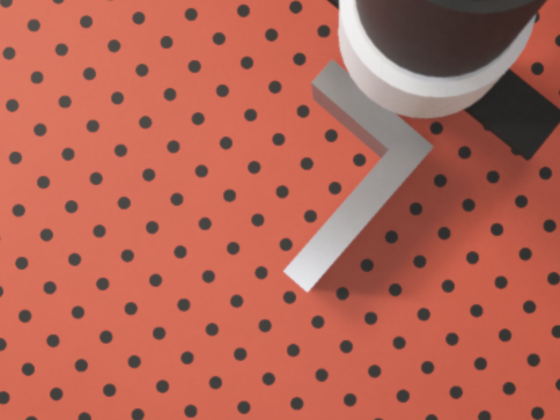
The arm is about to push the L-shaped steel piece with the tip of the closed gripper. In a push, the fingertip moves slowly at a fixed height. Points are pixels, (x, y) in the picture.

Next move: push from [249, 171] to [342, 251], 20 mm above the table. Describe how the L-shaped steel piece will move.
It slides, and turns counterclockwise by about 20° (seen from above).
